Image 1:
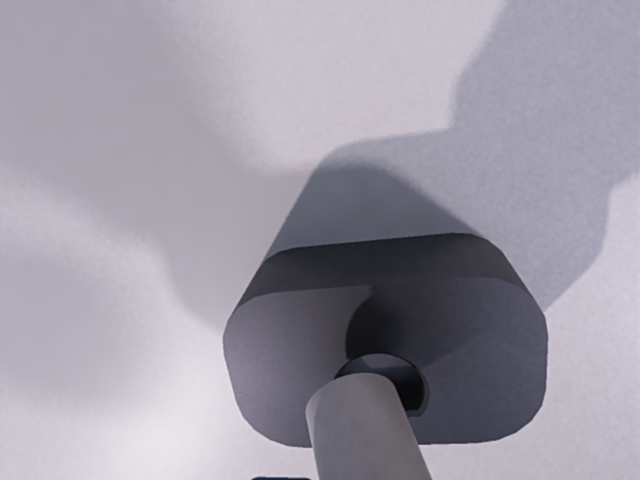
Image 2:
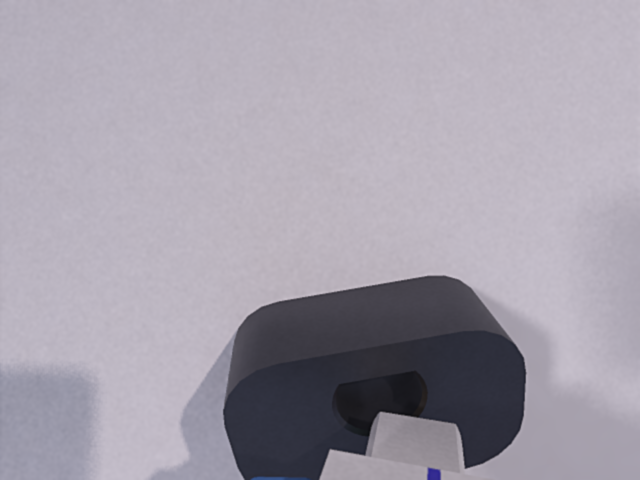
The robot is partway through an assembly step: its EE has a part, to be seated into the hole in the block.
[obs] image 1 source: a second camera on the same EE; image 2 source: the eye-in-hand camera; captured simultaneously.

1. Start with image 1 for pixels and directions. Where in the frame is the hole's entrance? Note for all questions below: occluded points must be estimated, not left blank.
(379, 394)

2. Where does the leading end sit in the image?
(351, 403)

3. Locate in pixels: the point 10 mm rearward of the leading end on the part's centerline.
(368, 459)

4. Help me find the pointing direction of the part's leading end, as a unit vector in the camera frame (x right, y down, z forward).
[-0.21, -0.57, 0.80]

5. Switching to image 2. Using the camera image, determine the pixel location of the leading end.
(415, 441)

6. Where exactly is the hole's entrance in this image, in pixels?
(380, 400)

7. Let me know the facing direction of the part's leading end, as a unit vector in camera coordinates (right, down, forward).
[0.22, -0.17, 0.96]

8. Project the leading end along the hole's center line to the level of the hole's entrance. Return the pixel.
(405, 412)

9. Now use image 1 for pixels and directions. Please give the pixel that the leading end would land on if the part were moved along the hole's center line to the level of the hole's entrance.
(353, 377)

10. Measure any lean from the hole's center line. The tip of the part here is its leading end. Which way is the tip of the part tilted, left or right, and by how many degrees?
Left, 18 degrees

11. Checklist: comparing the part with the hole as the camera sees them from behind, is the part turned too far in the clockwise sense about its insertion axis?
Yes

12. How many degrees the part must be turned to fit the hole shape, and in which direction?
10° counterclockwise

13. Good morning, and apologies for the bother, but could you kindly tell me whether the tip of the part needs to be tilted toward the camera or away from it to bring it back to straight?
Away

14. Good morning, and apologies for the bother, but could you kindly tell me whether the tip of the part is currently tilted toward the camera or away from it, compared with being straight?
Toward

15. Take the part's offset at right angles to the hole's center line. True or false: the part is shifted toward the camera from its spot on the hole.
True

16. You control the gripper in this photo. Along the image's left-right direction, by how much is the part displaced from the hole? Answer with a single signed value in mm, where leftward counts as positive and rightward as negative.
+5.1 mm

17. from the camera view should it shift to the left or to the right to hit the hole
to the right

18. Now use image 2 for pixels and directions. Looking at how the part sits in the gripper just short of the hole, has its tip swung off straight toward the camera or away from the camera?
Its tip has swung 19° away from the camera.
